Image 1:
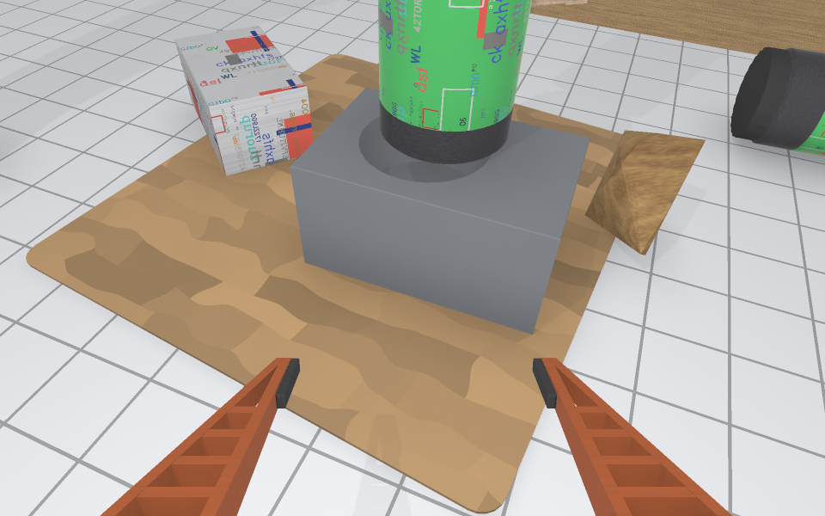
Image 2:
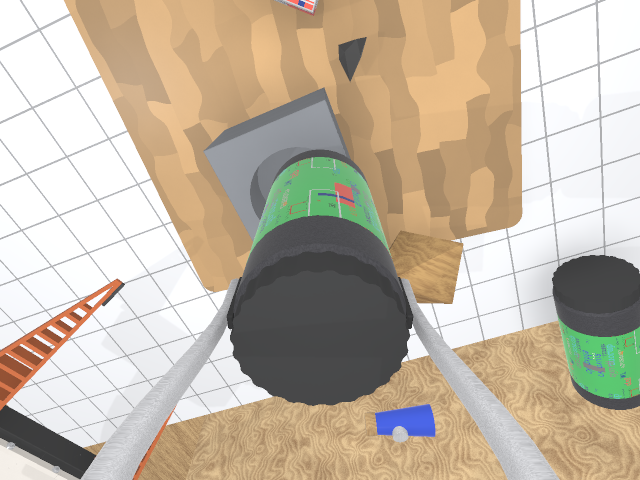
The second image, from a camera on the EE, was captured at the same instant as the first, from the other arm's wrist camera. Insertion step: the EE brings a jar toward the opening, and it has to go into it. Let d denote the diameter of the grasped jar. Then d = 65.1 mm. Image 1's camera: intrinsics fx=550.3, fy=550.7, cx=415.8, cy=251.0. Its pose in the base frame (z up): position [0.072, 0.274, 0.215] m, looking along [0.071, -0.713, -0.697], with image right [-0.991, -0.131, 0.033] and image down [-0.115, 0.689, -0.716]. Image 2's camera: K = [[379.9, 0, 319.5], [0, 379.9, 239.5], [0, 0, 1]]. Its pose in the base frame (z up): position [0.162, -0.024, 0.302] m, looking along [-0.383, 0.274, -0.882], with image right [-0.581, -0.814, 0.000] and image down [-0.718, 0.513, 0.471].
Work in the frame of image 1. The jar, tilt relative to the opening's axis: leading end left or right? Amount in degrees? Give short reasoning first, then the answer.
Leading end at (444, 129)
50 mm back along its center line: (451, 31)
If it were straight, that would be at (451, 31)
The difference has a component of 0.0 px right
At about 2.25 px/mm, that's 0.0 / 2.25 = 0.0 mm
Its rear end leans asin(0.0 / 50) = 0° that way
=> 0°
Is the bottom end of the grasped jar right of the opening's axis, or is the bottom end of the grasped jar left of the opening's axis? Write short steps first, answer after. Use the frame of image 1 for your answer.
Leading end at (444, 129), opening at (425, 142)
Gap along the axis ≈ 1.5 mm
Pushed straight in, it lands at (443, 131)
Its miss has a component of 17.4 px right
Scale that way ≈ 1.99 px/mm
Offset = 17.4 / 1.99 = 8.7 mm
=> Right
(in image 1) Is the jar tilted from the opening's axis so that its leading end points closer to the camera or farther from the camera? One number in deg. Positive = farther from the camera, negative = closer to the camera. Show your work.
Leading end at (444, 129)
50 mm back along its center line: (451, 31)
If it were straight, that would be at (451, 31)
The difference has a component of 0.0 px closer to the camera
At about 0.92 px/mm, that's 0.0 / 0.92 = 0.0 mm
Its rear end leans asin(0.0 / 50) = 0° that way
=> 0
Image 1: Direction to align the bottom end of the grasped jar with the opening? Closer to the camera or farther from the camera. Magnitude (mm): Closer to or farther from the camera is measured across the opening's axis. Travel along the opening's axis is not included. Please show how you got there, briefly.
Image 1: leading end at (444, 129), opening at (425, 142)
Image 2: leading end at (319, 197), opening at (299, 196)
Let g be the gap along the axis, d the offset away from image 1's camera, and s the offset to the right in image 1
s ≈ 8.7 mm
In image 1 it looks 6.9 mm out along the axis: 0.84 g + 0.54 d - 0.01 s = 6.9
In image 2 it looks -1.3 mm out along the axis: 0.37 g - 0.69 d + 0.62 s = -1.3
Solving: g = 1.5 mm, d = 10.5 mm
=> 10.5 mm closer
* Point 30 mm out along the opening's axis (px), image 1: (428, 86)
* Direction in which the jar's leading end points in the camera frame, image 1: [-0.03, 0.72, 0.70]
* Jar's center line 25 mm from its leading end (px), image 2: (319, 212)
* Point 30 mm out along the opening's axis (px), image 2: (297, 214)
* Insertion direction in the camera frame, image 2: [0.00, -0.47, 0.88]
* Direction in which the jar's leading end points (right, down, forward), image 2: [0.00, -0.47, 0.88]
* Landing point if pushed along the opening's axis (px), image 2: (319, 196)
